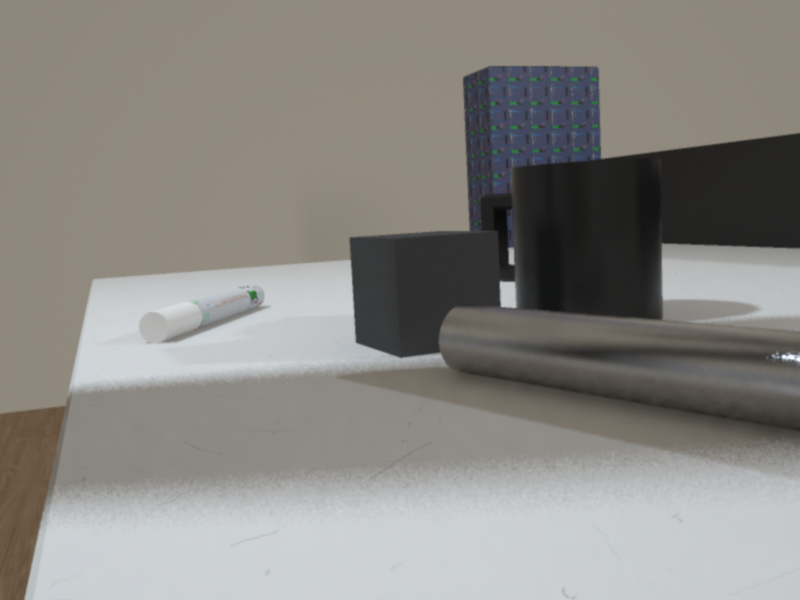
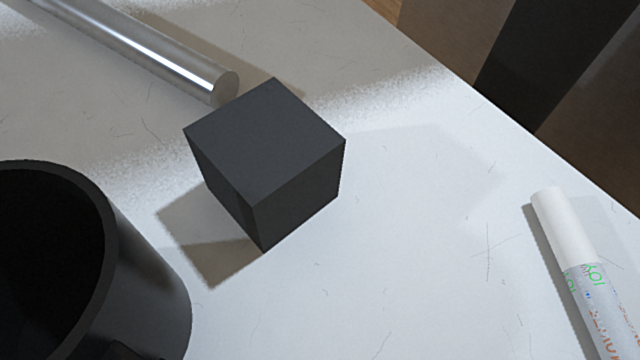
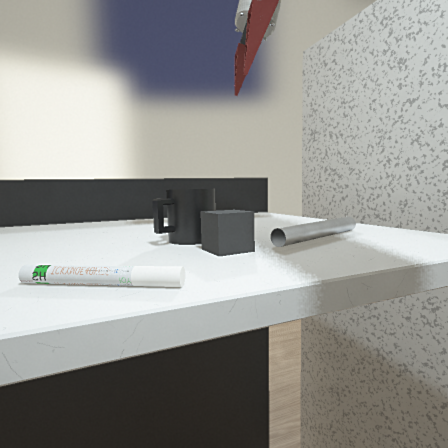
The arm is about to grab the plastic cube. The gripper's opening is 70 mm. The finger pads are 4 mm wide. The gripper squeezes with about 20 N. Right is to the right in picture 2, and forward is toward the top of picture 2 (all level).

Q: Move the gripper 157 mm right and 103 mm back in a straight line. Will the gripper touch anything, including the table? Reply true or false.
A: false
